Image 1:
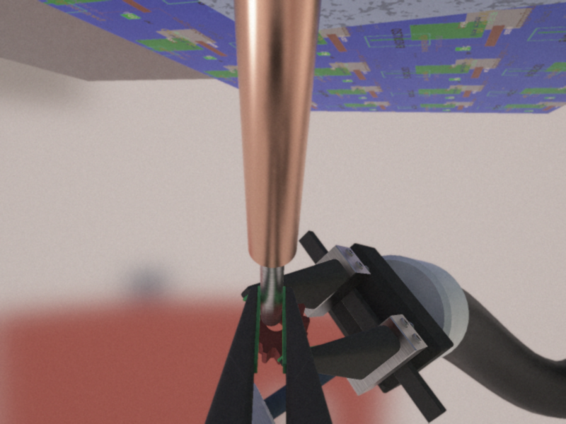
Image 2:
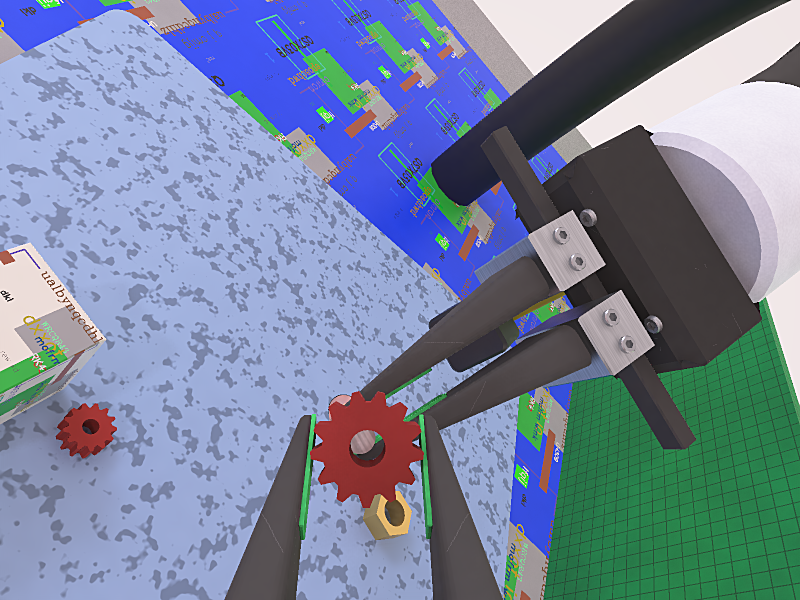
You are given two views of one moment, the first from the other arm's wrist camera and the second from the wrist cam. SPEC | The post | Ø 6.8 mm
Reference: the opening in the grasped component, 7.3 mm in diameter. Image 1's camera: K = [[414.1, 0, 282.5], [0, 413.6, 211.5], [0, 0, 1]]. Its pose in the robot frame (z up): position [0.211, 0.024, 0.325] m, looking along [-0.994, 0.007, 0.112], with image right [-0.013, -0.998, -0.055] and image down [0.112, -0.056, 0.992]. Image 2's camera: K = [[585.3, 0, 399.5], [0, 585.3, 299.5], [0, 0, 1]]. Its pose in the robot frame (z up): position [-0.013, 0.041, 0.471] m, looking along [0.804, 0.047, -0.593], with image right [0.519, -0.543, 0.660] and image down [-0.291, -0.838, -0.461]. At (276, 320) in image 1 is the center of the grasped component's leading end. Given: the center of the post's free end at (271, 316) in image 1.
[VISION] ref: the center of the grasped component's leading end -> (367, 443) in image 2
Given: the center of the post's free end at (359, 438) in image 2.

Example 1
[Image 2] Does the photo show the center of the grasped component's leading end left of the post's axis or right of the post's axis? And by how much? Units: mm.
right, 1.6 mm
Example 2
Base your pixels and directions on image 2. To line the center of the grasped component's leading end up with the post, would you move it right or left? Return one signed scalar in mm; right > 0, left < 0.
-1.6
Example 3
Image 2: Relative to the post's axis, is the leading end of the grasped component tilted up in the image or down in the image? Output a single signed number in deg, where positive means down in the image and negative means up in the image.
0
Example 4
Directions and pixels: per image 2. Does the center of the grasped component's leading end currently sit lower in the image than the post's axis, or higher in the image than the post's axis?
lower
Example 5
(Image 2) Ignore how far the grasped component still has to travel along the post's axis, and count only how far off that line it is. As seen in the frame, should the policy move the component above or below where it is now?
Above
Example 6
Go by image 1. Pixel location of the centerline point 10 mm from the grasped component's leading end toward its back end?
(274, 331)
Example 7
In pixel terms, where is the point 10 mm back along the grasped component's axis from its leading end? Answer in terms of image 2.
(367, 448)
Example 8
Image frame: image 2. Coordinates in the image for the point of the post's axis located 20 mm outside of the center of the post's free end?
(366, 448)
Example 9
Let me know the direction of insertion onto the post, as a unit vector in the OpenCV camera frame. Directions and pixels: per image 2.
[-0.12, 0.14, 0.98]
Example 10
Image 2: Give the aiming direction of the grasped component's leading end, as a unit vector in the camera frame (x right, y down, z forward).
[-0.05, 0.14, 0.99]
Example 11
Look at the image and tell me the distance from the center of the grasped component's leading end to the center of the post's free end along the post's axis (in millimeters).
1.0 mm
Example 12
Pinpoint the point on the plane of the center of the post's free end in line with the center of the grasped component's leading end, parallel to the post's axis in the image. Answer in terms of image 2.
(367, 442)
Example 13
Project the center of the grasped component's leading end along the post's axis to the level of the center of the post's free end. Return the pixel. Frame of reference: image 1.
(276, 319)
